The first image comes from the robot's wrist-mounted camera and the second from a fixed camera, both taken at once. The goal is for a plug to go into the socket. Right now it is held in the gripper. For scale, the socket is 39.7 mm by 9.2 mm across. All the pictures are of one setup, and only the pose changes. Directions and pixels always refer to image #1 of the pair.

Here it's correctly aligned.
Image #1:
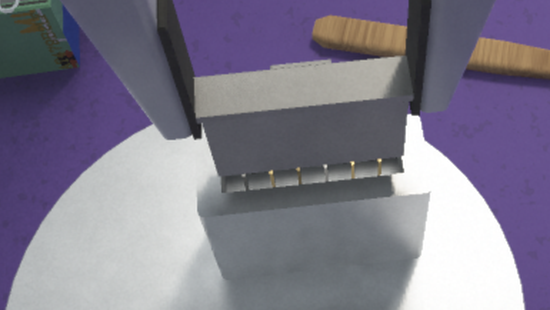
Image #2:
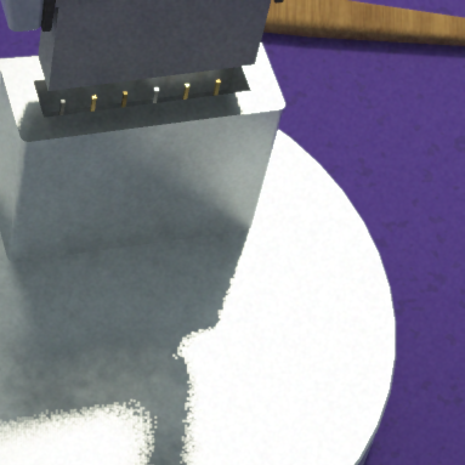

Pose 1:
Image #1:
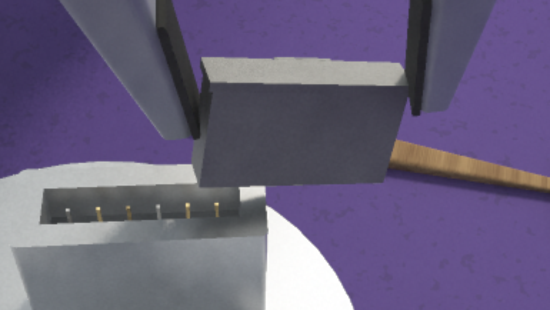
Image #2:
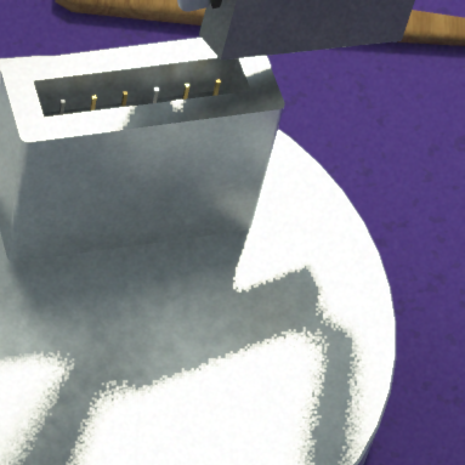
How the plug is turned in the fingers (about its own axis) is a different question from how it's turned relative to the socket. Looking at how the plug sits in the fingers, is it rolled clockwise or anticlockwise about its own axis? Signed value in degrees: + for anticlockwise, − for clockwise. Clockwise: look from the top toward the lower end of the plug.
13

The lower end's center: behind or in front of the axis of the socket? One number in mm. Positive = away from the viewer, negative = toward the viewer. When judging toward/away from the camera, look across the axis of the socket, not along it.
0.9

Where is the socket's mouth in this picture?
(142, 202)

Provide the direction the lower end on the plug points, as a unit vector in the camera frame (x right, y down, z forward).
[-0.21, 0.80, 0.56]

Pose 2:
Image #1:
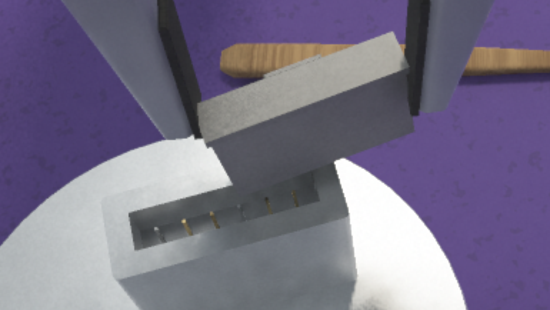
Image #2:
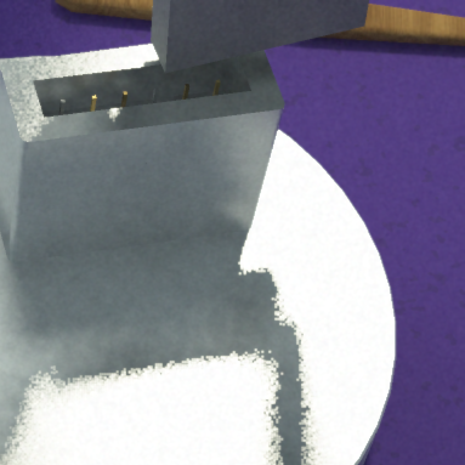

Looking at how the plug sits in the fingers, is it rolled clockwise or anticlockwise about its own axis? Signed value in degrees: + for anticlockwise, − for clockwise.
13

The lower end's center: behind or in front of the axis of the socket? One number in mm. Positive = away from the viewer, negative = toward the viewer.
4.7

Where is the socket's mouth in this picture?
(223, 206)

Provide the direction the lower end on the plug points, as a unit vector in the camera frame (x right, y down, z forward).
[0.13, 0.46, 0.88]

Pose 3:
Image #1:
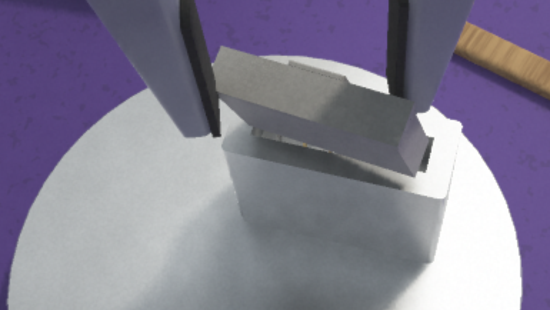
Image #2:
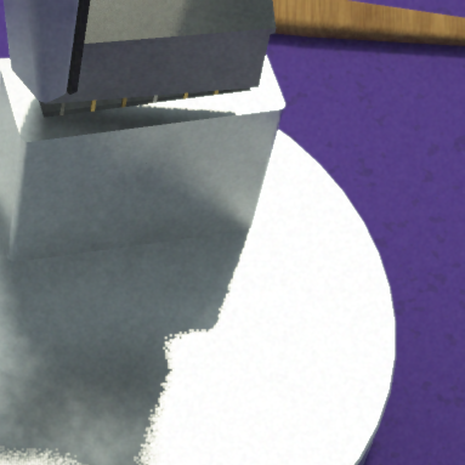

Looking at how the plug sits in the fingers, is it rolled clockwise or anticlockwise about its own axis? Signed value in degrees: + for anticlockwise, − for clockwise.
-28

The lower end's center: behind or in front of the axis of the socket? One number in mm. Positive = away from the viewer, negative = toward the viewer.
-2.8

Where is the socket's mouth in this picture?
(342, 136)

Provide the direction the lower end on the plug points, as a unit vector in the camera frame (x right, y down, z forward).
[0.22, 0.25, 0.94]

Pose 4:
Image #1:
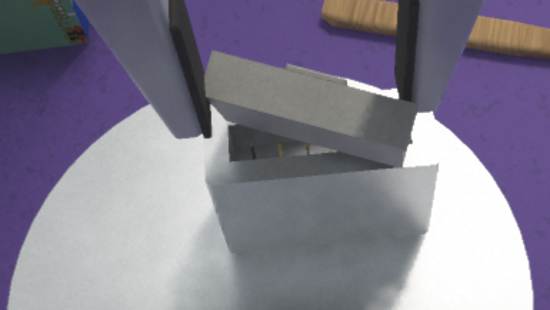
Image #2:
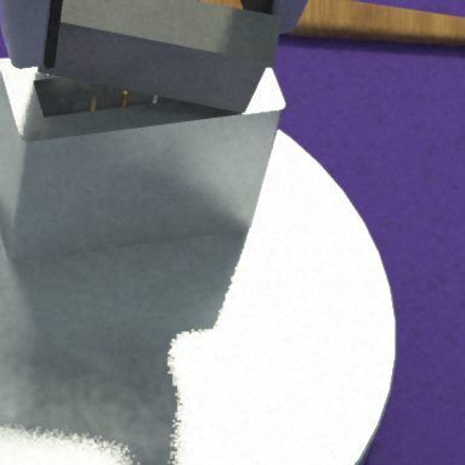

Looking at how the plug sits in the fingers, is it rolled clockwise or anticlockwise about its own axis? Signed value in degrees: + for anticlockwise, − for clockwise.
-22

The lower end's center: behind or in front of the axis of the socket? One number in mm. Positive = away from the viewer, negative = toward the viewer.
0.0

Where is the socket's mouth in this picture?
(319, 134)

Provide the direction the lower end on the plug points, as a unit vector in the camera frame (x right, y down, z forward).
[0.04, 0.15, 0.99]
